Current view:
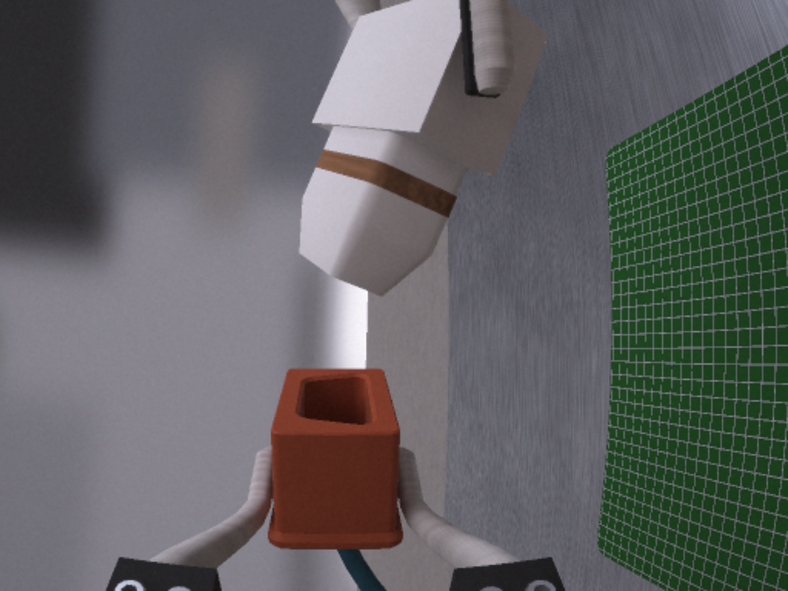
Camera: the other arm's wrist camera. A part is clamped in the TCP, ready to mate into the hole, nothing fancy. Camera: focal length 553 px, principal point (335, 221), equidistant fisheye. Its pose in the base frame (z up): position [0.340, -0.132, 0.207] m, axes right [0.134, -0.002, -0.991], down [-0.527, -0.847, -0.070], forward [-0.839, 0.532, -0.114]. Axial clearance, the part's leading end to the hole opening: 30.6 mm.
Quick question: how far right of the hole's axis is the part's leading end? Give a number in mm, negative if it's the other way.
0.0

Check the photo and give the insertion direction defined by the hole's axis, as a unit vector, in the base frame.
[-0.56, -0.82, -0.07]

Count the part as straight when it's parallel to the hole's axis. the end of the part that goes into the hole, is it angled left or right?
left

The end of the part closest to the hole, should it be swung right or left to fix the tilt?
It should be swung right.

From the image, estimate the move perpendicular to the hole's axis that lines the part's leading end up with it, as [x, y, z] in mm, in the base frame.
[-22.5, 15.7, -3.0]

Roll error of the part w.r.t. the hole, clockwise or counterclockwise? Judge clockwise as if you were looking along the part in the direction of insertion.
Counterclockwise

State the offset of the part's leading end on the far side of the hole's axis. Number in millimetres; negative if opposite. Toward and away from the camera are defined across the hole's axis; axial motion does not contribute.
-27.6

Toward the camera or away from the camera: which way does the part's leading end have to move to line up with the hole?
Away
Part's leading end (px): (335, 271)
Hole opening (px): (335, 395)
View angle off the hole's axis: 69°
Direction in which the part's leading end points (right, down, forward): [-0.40, 0.92, 0.02]
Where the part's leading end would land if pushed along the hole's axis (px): (335, 452)
